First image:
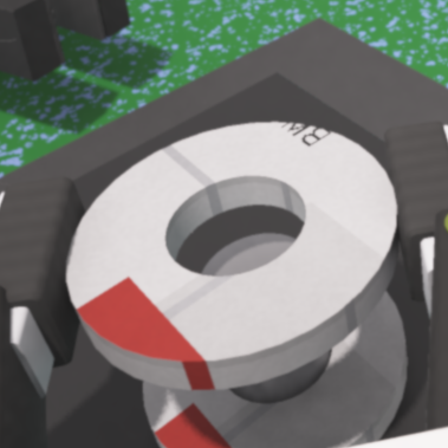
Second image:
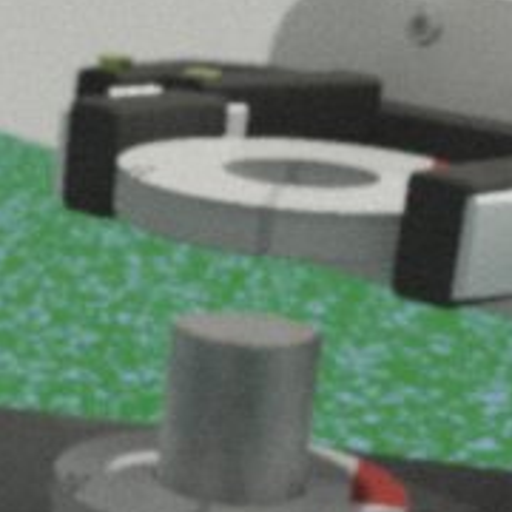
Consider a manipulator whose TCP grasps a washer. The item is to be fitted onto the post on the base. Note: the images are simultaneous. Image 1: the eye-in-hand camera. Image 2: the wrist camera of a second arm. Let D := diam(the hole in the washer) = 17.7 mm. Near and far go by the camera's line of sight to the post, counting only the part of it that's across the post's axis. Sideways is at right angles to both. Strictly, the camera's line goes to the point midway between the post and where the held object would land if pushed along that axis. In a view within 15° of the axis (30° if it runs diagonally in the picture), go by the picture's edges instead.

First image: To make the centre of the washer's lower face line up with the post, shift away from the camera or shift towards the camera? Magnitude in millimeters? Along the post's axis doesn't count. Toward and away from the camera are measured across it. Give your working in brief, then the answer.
The first image: leading end at (244, 252), post at (257, 276)
The second image: leading end at (295, 220), post at (247, 331)
Let g be the gap along the axis, d the offset away from the first image's camera, and s the offset to the right in the first image
s ≈ -0.9 mm
In the first image it looks 3.5 mm out along the axis: 0.68 g + 0.73 d = 3.5
In the second image it looks 12.7 mm out along the axis: 0.97 g - 0.21 d + 0.12 s = 12.7
Solving: g = 11.9 mm, d = -6.2 mm
Answer: away, 6.2 mm
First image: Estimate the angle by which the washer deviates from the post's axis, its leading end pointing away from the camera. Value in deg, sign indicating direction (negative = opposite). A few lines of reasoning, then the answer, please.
Leading end at (244, 252)
10 mm back along its center line: (229, 196)
If it were straight, that would be at (229, 196)
The difference has a component of 0.5 px away from the camera
At about 5.36 px/mm, that's 0.5 / 5.36 = 0.1 mm
Its rear end leans asin(0.1 / 10) = 1° that way, so its leading end points towards the camera
Answer: -1
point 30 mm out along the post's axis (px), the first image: (217, 114)
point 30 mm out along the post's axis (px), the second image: (280, 59)
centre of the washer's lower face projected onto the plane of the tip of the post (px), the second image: (282, 323)
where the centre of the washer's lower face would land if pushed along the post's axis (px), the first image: (259, 310)
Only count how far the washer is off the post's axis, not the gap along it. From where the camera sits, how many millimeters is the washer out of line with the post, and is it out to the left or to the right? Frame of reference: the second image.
3.8 mm, to the right
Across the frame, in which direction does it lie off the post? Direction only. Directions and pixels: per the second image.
right
